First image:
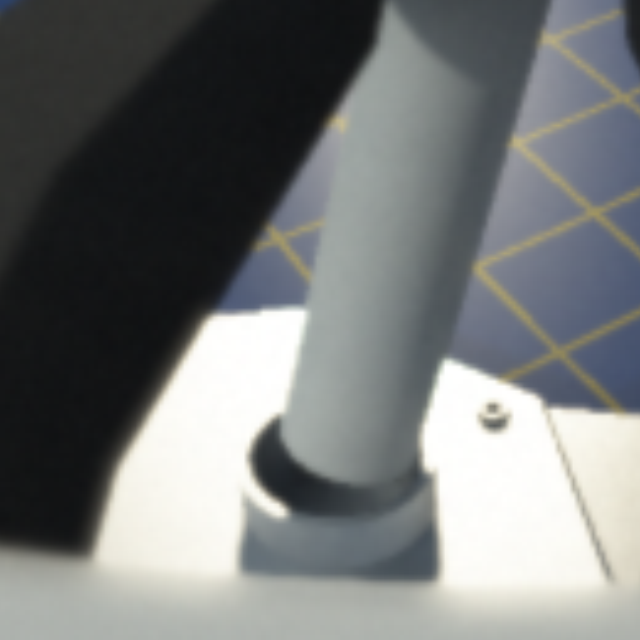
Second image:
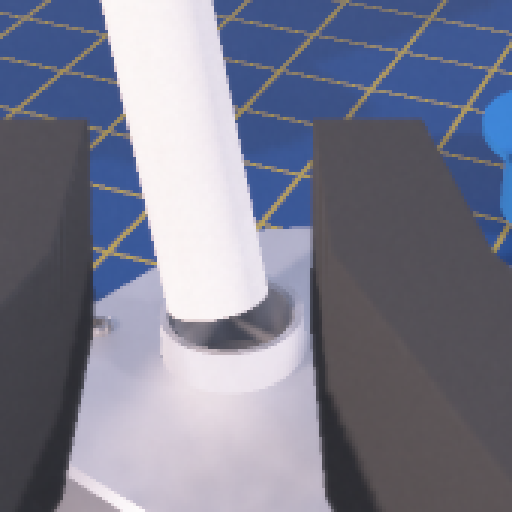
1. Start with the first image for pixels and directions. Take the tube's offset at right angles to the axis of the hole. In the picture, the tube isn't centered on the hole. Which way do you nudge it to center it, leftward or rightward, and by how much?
Leftward, 2.0 mm
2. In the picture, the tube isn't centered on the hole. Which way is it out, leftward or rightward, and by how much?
Rightward, 2.0 mm
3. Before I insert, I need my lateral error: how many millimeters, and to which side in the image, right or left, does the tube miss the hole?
2.0 mm, right
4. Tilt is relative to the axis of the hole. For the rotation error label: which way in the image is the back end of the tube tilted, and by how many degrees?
Right, 14°
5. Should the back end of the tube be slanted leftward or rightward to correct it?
It should be slanted leftward.
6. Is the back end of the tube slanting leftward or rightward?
It slants rightward.
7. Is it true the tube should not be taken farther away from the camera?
Yes
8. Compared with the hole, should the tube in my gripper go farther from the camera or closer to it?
It should go closer to the camera.
